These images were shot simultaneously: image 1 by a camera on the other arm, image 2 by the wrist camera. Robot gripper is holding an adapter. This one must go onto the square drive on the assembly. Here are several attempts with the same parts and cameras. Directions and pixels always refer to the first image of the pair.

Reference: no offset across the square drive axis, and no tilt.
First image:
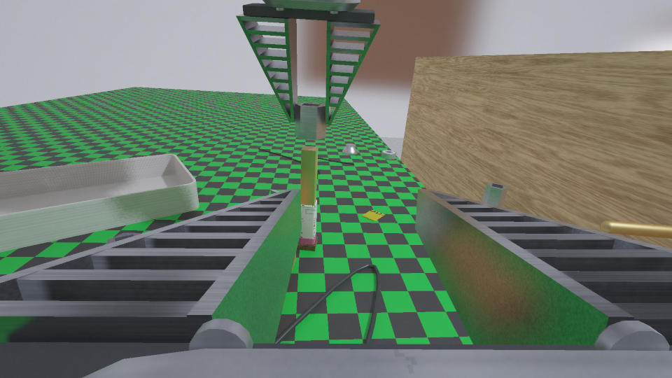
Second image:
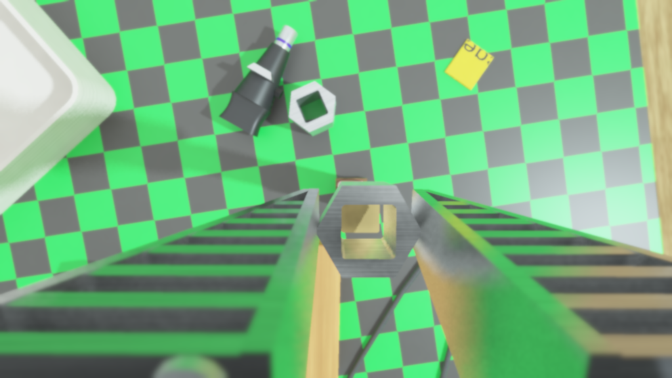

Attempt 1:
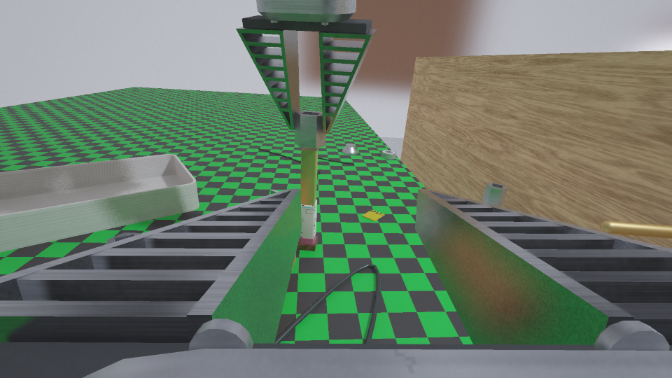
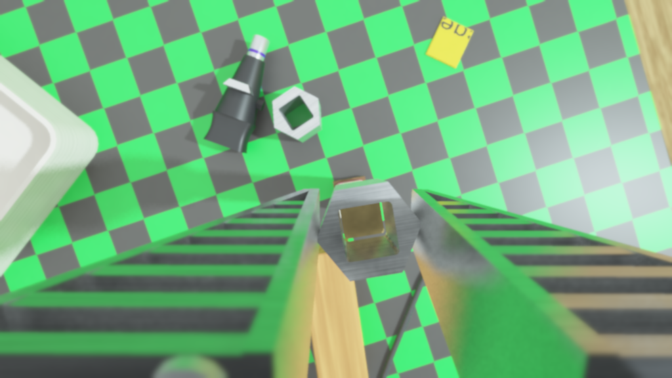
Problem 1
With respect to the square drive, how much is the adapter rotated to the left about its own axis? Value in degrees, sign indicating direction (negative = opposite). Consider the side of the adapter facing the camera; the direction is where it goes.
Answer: 0

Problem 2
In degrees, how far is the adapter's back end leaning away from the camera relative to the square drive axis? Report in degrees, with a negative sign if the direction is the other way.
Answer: 0
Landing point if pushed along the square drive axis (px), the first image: [309, 148]
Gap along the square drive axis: 3.2 mm

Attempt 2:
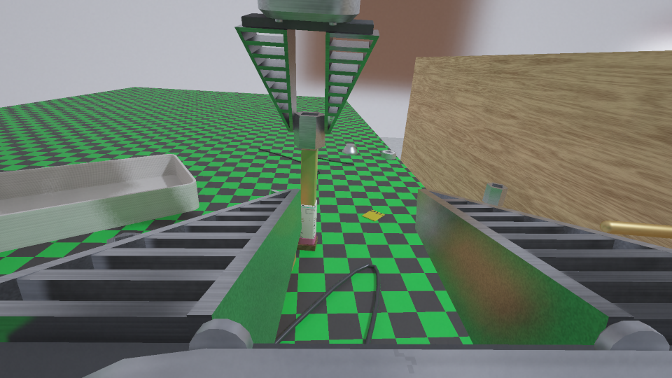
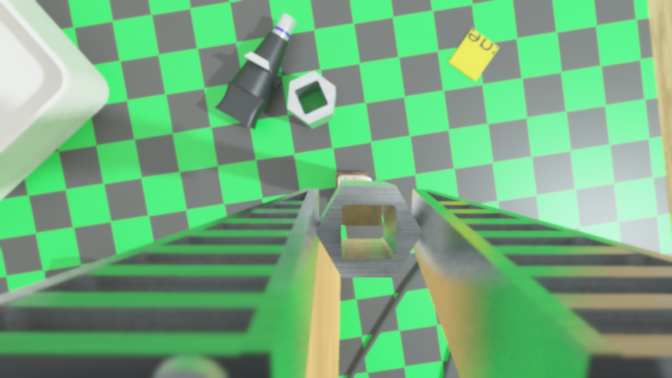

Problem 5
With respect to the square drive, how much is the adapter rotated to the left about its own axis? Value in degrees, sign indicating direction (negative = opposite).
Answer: 0

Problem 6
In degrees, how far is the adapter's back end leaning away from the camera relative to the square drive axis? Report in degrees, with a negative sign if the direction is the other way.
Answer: 0
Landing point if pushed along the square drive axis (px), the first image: [309, 149]
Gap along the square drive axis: 3.2 mm
